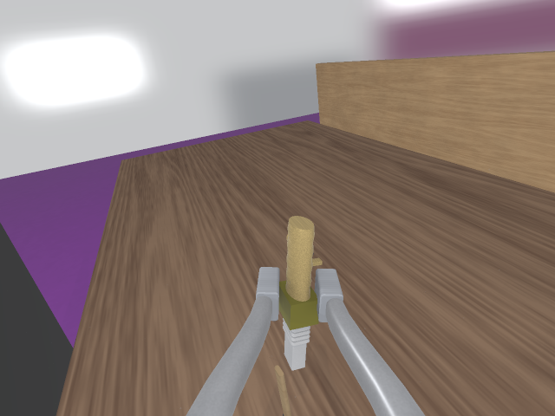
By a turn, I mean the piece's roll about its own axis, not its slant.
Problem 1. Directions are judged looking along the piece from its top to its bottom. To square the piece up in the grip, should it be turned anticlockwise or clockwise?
Clockwise

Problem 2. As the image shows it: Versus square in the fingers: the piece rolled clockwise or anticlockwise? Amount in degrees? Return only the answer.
Anticlockwise, 20 deg

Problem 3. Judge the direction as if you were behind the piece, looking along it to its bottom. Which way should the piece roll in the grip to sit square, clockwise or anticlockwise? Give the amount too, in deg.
Clockwise, 20 deg

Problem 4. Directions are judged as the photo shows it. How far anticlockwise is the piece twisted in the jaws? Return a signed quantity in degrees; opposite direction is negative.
+20
